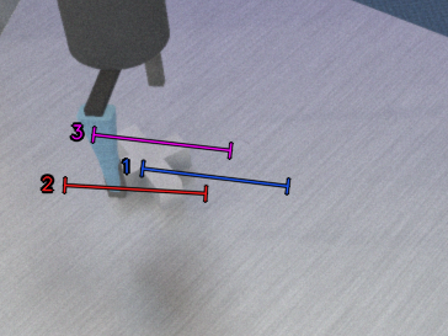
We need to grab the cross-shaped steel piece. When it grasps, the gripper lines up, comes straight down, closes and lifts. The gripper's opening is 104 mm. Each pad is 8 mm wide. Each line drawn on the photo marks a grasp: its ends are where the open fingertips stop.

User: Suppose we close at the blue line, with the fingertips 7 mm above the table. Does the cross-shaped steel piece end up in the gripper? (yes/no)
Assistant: no
